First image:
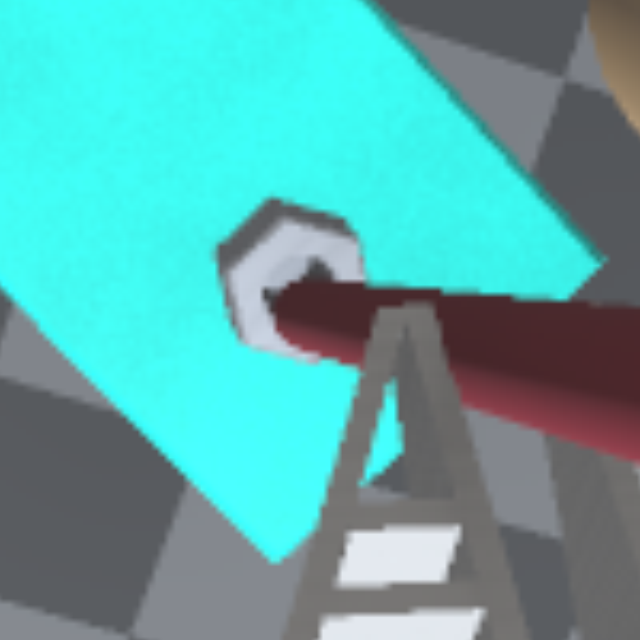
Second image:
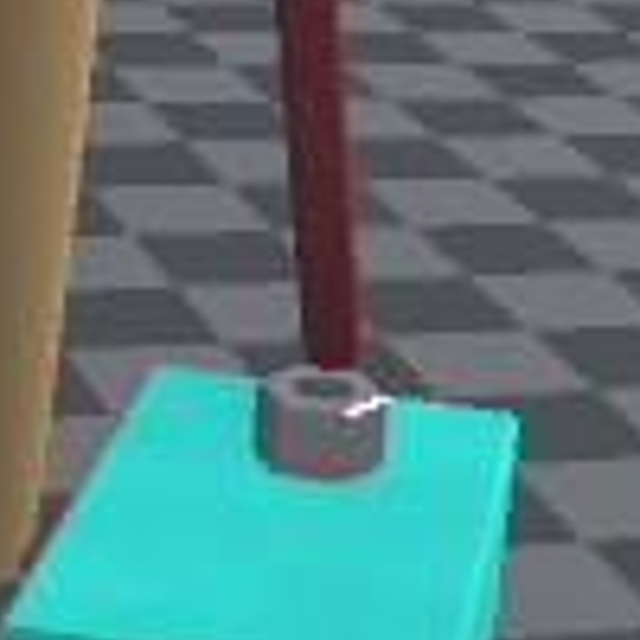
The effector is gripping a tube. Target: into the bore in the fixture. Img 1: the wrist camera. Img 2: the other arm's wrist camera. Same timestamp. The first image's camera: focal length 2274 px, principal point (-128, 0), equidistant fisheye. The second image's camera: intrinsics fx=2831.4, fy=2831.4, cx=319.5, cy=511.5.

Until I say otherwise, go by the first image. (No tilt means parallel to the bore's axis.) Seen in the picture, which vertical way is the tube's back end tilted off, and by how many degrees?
Up, 13.3°
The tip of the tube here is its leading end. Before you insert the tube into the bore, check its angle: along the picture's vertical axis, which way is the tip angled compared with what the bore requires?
Down
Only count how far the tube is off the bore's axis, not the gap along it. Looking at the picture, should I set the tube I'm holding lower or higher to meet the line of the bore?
higher
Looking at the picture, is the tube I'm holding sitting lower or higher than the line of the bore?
lower
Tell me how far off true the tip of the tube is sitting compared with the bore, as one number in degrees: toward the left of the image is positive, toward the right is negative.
-2.6°
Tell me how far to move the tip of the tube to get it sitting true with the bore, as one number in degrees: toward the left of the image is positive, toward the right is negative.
2.6°
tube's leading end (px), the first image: (307, 314)
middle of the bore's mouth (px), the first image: (301, 292)
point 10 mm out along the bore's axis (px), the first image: (321, 321)
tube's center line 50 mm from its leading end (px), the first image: (408, 335)
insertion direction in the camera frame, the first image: [0.02, -0.12, 0.99]
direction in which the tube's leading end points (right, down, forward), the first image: [0.06, 0.11, 0.99]
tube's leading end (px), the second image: (333, 355)
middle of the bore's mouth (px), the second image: (323, 388)
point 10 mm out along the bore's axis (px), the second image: (331, 297)
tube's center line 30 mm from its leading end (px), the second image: (313, 92)
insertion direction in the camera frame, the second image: [-0.09, 0.91, 0.40]
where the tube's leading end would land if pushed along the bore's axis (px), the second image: (330, 386)
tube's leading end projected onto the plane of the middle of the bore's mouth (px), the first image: (301, 303)
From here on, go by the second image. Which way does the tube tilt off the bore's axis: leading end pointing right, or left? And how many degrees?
right, 8.5°
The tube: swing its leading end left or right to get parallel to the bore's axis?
left
